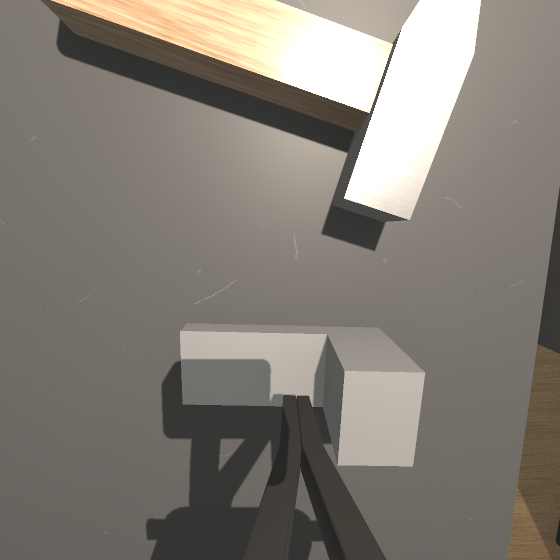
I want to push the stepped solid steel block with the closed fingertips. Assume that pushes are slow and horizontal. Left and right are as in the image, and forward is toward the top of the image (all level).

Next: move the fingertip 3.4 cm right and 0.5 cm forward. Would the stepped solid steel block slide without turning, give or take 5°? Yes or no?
Yes

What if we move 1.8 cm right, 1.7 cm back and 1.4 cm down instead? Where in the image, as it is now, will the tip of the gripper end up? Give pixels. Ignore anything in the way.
[328, 419]

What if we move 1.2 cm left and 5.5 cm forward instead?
[267, 287]

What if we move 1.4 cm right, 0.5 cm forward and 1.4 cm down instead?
[321, 380]

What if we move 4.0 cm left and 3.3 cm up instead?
[182, 469]

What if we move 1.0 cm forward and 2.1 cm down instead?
[293, 363]

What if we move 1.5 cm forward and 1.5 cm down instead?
[294, 358]
